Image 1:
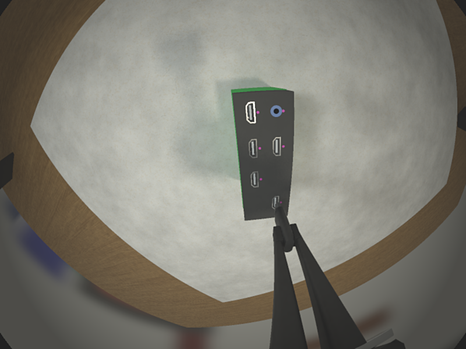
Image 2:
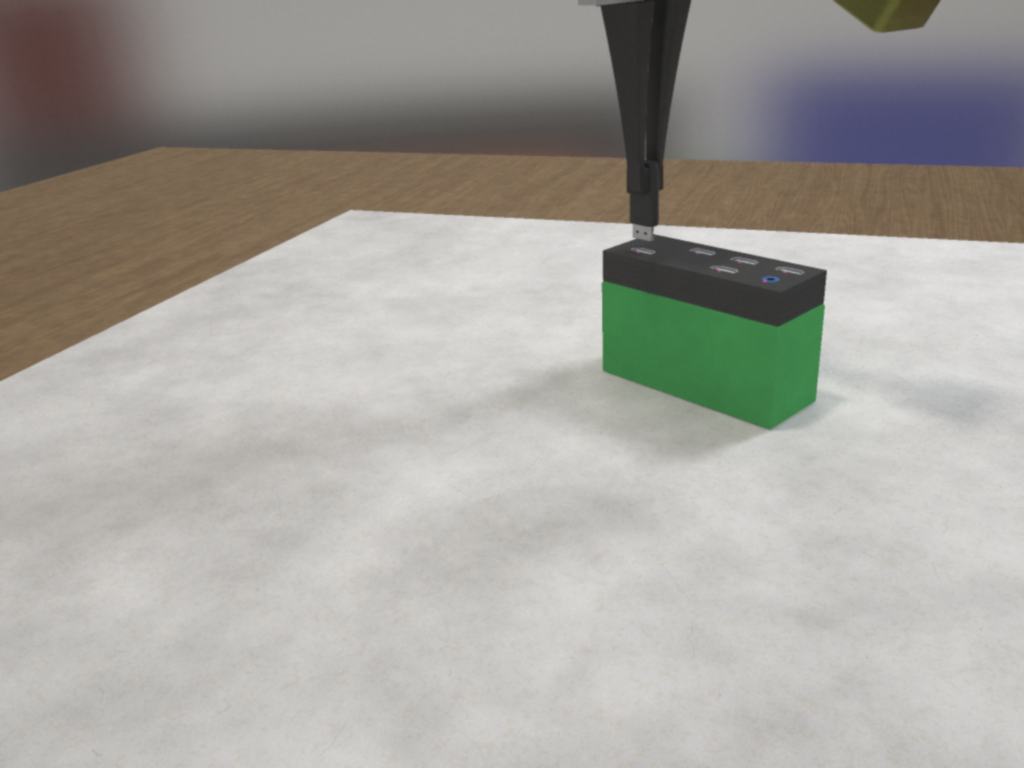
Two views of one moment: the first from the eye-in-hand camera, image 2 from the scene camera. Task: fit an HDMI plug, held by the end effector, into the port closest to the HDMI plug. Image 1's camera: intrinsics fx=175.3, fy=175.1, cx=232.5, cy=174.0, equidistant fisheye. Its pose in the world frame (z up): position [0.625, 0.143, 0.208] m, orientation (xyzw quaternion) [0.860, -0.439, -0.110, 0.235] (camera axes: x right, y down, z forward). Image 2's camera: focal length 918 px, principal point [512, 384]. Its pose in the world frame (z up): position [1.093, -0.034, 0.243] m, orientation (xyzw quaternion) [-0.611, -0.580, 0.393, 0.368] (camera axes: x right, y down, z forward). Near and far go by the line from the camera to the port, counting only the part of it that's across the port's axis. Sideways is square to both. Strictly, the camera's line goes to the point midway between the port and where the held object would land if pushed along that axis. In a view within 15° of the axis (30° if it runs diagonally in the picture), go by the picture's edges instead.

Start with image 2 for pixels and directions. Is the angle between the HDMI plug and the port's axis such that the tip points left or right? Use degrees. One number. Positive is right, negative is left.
0
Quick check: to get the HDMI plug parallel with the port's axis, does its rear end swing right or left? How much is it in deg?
0 degrees
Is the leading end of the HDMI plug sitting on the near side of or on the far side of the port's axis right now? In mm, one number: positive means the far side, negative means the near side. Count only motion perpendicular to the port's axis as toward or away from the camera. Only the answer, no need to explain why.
0
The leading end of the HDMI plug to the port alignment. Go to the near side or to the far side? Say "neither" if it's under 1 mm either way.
neither
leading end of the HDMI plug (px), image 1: [277, 207]
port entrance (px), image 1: [275, 202]
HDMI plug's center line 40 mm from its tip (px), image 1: [287, 240]
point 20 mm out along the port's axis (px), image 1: [280, 216]
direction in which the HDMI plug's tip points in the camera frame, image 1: [-0.02, -0.50, 0.87]
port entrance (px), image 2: [643, 250]
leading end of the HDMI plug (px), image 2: [643, 238]
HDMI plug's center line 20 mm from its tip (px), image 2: [644, 205]
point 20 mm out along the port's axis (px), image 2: [644, 217]
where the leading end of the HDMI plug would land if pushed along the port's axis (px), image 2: [643, 250]
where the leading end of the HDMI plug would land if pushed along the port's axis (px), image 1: [275, 202]
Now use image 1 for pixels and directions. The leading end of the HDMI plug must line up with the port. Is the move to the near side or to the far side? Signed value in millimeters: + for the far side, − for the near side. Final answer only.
0
